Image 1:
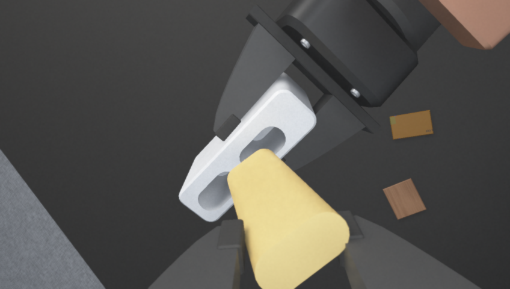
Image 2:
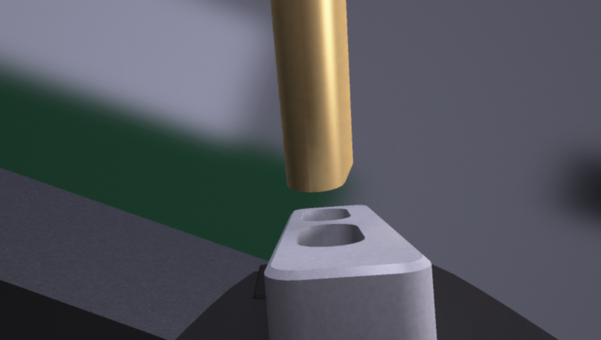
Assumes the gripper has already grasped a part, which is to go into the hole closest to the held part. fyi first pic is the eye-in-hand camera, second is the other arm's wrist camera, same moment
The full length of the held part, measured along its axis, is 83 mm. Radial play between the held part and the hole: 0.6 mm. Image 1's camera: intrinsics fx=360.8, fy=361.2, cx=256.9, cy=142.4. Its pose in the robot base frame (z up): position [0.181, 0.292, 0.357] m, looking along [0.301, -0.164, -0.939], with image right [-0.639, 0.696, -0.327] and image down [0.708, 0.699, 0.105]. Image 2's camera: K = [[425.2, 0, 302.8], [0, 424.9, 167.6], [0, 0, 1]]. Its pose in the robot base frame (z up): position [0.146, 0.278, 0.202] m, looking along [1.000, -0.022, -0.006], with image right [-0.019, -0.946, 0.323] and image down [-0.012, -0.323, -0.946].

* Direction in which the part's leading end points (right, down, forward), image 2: [0.08, 0.95, 0.29]
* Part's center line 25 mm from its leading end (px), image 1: (261, 185)
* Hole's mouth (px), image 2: (328, 233)

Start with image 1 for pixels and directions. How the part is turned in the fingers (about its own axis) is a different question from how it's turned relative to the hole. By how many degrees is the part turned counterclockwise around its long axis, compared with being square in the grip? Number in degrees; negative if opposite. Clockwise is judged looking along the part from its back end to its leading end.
30

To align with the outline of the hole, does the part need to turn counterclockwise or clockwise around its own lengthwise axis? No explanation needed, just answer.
Counterclockwise

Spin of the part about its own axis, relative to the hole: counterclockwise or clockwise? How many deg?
Clockwise, 13 deg
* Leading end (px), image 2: (322, 172)
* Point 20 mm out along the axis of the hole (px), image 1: (261, 166)

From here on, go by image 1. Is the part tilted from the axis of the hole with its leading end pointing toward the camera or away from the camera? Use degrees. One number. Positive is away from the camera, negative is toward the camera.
13

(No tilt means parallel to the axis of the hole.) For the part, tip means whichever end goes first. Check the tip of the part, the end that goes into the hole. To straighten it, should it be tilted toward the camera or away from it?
Toward the camera

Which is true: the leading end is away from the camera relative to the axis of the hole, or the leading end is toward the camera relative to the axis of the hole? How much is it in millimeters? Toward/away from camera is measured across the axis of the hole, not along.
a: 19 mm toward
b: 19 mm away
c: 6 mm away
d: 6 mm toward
c

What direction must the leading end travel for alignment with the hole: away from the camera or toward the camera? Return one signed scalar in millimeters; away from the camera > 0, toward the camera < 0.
-6

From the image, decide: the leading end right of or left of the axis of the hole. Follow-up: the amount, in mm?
Left, 4 mm

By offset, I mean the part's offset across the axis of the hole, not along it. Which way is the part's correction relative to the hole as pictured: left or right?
Right
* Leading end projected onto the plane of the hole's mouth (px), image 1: (253, 158)
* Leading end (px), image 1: (252, 170)
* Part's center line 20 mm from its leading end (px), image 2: (316, 82)
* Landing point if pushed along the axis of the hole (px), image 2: (326, 228)

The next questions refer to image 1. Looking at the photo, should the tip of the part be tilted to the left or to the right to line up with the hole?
To the right.

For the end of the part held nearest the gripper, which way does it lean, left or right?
right
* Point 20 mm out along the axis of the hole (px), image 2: (321, 138)
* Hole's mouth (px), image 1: (262, 148)

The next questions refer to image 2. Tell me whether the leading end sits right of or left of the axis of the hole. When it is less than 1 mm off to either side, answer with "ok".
ok

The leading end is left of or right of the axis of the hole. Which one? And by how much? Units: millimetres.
0 mm
